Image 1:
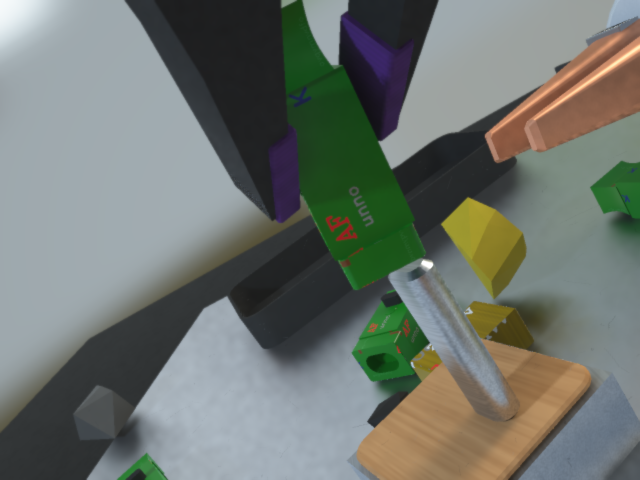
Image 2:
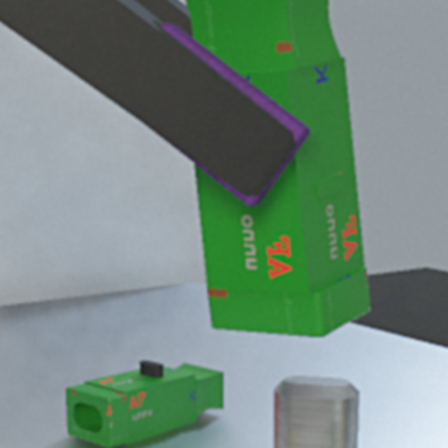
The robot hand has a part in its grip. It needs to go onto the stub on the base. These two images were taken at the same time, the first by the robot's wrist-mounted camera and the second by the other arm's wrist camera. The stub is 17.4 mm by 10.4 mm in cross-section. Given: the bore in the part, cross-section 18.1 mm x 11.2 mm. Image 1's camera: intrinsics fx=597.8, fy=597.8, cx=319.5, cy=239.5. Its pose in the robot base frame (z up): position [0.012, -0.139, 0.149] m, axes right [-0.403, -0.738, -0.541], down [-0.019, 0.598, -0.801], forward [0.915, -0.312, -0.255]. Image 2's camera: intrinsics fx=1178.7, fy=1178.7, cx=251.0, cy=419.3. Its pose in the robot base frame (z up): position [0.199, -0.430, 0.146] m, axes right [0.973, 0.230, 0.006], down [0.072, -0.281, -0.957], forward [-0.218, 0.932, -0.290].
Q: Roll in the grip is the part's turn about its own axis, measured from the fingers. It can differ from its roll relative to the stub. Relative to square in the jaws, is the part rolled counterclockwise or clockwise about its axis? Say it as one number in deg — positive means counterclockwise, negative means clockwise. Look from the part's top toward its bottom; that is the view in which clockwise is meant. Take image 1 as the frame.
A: -21
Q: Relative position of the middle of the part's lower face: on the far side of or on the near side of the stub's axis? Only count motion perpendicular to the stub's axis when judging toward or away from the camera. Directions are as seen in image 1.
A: Near side
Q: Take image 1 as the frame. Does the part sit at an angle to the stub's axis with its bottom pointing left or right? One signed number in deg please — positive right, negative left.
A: -7
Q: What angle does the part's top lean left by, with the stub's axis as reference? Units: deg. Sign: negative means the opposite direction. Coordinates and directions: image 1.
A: -7
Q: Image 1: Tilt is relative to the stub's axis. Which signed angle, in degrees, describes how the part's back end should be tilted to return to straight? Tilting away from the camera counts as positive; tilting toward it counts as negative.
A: +3°
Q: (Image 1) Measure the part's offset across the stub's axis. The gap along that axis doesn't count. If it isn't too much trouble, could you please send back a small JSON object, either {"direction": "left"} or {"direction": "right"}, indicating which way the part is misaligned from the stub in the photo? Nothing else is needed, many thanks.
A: {"direction": "left"}
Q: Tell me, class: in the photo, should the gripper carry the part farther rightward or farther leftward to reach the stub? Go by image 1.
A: It should carry it farther rightward.
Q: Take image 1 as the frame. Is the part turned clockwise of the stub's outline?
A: Yes.
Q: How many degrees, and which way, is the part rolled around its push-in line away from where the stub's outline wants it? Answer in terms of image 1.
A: 21° clockwise.
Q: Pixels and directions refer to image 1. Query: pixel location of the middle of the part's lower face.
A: [378, 256]
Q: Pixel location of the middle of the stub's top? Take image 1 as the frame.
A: [406, 264]
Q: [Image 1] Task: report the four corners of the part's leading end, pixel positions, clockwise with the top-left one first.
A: [336, 258], [398, 226], [427, 254], [355, 292]
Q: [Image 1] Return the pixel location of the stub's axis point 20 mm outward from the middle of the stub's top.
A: [370, 208]
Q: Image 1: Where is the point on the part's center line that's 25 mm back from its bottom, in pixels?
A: [339, 174]
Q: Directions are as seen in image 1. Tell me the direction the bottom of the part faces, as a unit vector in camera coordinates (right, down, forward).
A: [0.43, 0.84, 0.31]
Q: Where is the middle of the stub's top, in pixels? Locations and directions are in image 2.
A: [316, 380]
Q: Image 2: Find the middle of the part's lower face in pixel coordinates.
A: [290, 319]
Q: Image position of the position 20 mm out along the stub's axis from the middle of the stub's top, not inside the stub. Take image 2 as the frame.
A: [319, 280]
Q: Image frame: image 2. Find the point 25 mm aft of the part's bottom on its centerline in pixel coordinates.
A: [278, 197]
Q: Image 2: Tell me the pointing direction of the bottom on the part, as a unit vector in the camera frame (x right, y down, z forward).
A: [0.11, 0.93, 0.35]
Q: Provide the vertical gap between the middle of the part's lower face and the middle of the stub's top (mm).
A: 10.1
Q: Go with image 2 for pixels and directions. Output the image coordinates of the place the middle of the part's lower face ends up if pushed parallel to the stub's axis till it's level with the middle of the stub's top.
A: [290, 367]
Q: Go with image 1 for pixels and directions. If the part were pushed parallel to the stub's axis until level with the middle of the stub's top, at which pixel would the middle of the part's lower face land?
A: [397, 286]
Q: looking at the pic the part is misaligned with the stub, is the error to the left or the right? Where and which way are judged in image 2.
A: to the left
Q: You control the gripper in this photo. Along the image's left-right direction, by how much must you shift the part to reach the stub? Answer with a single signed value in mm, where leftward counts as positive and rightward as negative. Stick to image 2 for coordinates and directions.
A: -5.5 mm
